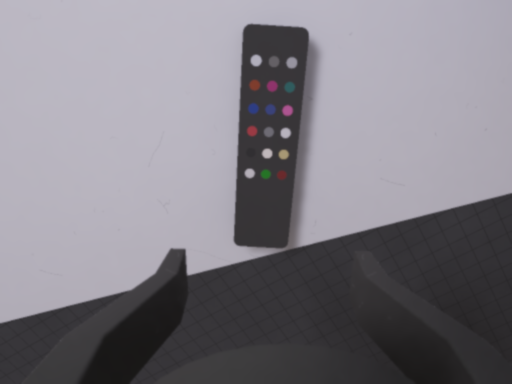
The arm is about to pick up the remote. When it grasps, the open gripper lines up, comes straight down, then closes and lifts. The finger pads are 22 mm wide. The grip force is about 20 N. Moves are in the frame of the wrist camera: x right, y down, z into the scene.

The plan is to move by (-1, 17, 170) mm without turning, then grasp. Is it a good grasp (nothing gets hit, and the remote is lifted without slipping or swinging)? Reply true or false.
false
